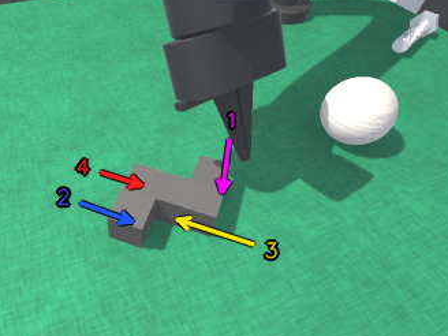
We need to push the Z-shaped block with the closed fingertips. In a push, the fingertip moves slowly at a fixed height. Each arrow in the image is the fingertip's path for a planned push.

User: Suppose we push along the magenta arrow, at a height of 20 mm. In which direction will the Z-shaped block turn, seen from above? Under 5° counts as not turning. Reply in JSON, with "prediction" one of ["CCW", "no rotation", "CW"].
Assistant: {"prediction": "CW"}
